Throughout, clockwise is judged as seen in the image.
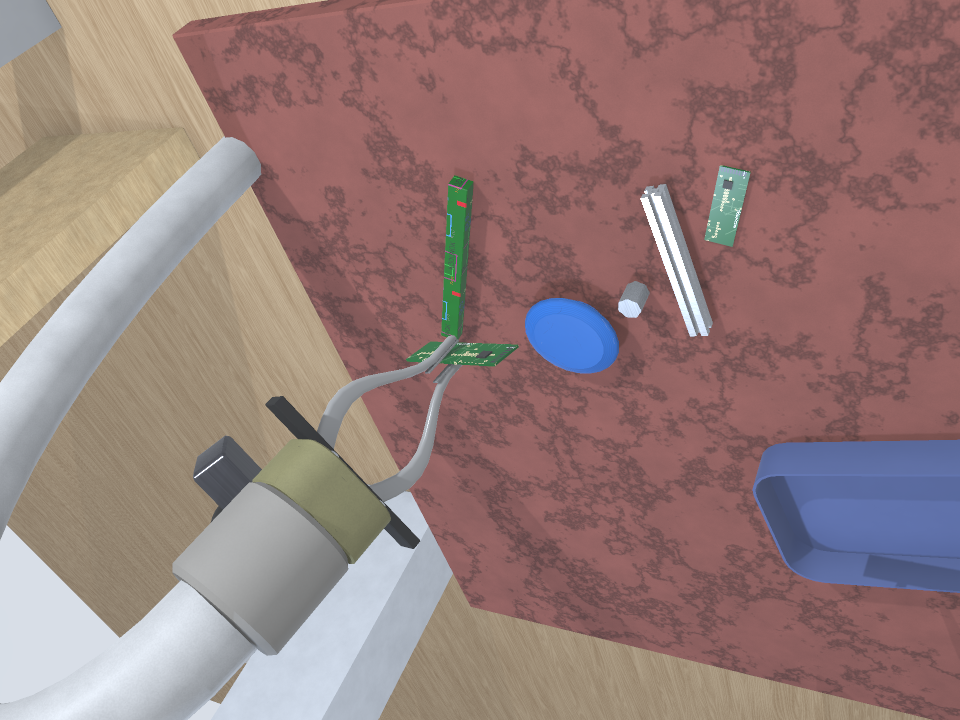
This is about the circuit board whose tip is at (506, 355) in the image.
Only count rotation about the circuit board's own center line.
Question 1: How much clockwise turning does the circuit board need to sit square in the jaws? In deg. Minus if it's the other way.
-14

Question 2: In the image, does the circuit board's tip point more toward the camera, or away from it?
toward

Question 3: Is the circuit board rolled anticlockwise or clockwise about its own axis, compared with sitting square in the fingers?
clockwise
